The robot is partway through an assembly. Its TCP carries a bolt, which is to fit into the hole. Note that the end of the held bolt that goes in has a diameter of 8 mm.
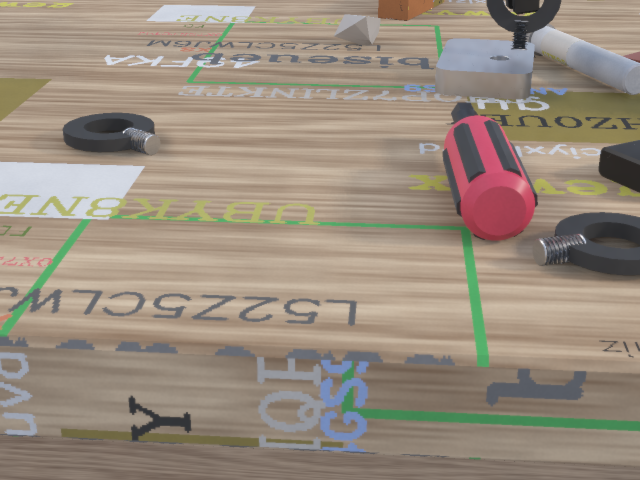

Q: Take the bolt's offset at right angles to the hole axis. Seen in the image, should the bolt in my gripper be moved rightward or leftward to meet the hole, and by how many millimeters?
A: Leftward, 8.2 mm
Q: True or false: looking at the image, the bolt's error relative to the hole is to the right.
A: True
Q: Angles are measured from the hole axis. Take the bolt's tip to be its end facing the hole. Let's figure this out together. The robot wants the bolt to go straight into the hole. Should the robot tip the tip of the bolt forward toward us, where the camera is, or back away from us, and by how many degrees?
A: Back away from us, 13.5 degrees.
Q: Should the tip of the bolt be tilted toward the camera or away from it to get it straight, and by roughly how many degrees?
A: Away from the camera, 13.5°
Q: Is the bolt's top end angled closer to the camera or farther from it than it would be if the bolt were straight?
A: It's angled farther from the camera.
